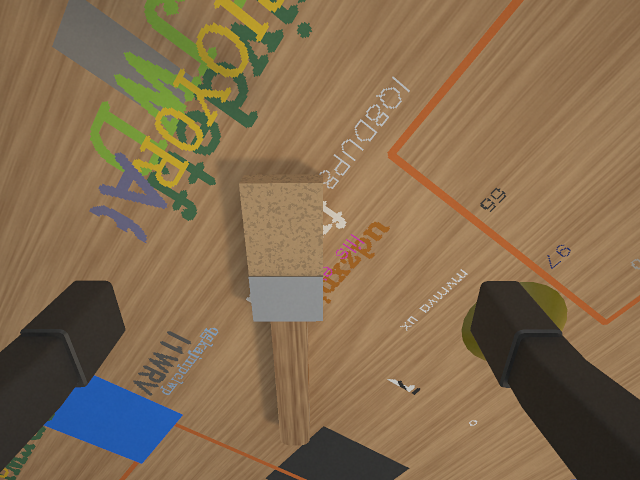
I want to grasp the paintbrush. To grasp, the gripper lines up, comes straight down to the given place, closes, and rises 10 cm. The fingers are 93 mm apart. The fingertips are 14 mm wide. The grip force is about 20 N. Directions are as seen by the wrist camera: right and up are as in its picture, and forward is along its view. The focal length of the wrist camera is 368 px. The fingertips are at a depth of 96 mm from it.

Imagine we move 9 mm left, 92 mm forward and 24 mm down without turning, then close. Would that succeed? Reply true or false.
true
